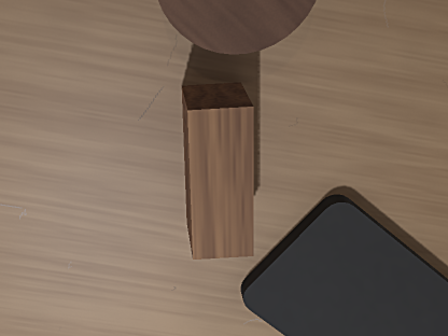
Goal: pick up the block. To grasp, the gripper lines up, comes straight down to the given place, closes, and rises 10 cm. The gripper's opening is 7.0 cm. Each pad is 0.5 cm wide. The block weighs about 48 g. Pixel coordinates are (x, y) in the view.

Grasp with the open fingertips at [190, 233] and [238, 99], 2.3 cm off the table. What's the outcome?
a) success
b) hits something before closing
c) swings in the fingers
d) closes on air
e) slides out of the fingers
b
